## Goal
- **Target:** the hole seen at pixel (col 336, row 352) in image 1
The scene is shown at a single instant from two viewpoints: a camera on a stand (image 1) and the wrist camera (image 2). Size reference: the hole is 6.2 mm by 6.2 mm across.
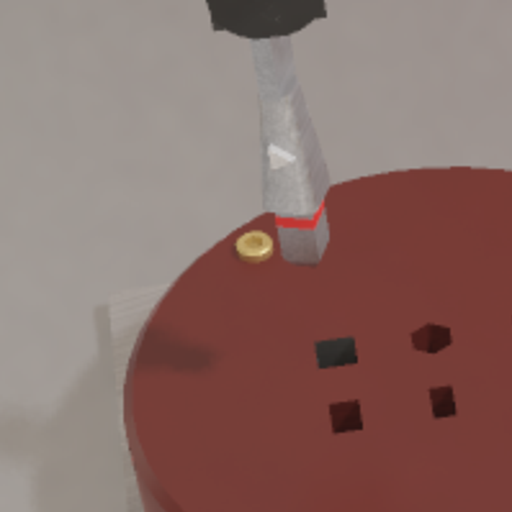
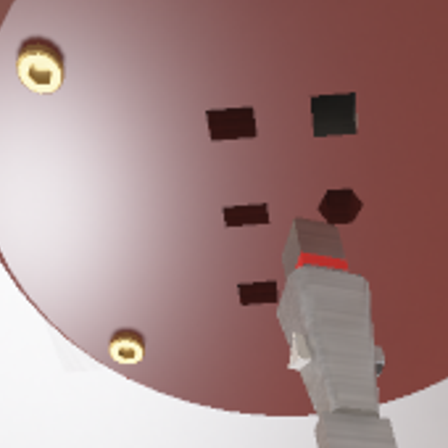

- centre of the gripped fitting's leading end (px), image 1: (308, 259)
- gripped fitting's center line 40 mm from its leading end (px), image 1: (271, 43)
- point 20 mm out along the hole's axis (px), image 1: (320, 261)
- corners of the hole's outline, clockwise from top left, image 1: (314, 341), (353, 336), (358, 363), (318, 369)
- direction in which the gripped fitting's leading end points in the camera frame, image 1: [0.01, 0.73, 0.69]
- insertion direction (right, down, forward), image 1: [-0.01, 0.68, 0.74]
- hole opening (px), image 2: (334, 115)
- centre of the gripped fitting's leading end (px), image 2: (306, 231)
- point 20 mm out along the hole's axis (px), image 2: (348, 206)
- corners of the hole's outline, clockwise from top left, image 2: (310, 96), (355, 92), (357, 133), (313, 137)
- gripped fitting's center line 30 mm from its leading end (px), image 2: (347, 405)
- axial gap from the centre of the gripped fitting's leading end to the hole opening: 26.2 mm
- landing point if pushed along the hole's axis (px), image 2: (291, 107)
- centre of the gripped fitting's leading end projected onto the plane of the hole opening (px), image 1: (329, 379)
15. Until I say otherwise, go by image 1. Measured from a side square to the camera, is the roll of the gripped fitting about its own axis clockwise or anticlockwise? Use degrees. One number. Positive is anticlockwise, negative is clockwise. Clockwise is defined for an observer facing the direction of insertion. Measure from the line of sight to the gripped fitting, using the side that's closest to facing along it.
-22
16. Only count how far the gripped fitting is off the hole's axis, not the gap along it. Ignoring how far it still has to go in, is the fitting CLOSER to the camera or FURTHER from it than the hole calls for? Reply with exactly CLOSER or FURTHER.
CLOSER
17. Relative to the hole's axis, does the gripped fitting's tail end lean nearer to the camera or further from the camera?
further
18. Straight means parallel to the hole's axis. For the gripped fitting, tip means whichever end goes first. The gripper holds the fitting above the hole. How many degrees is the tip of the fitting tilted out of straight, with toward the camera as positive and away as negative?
+4°
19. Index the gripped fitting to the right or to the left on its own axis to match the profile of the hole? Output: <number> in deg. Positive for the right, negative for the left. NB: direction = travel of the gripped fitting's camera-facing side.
21
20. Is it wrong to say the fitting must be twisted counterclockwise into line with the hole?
No
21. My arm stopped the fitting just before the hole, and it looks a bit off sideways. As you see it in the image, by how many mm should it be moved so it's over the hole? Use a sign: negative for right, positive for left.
-1.7 mm
